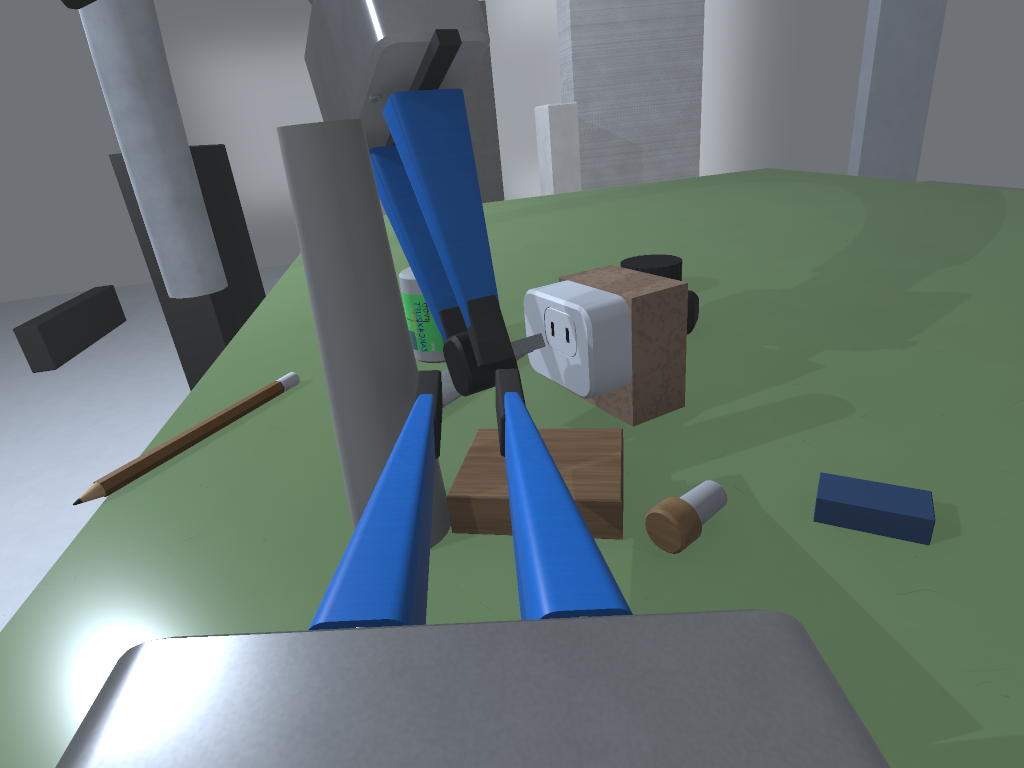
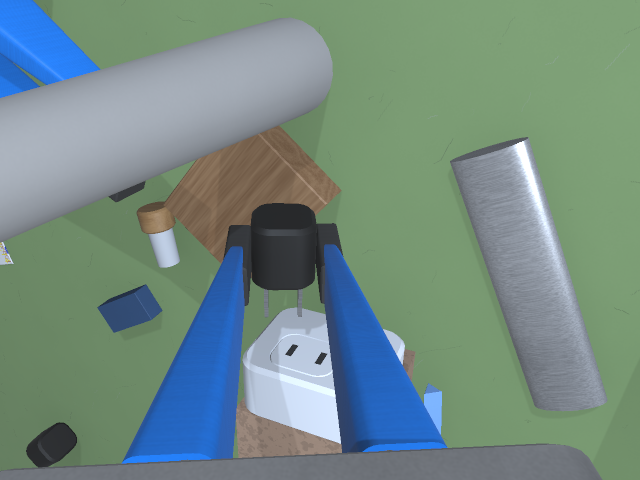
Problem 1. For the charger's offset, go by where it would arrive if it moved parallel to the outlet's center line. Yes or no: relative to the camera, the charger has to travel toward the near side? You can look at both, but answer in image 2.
Yes

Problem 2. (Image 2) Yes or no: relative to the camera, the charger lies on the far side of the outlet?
Yes

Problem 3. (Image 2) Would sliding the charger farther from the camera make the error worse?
Yes

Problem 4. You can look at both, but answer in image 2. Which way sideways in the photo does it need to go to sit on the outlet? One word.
right

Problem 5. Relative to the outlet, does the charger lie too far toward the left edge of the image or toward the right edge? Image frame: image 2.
It lies too far toward the left edge.

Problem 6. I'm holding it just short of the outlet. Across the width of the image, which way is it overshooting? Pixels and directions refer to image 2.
To the left.

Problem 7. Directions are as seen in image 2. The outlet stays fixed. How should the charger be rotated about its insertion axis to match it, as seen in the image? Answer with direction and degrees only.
clockwise 26 degrees

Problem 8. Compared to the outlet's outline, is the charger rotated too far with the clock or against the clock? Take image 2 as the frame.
against

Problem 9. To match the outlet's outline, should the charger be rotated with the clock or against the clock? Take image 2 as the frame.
with
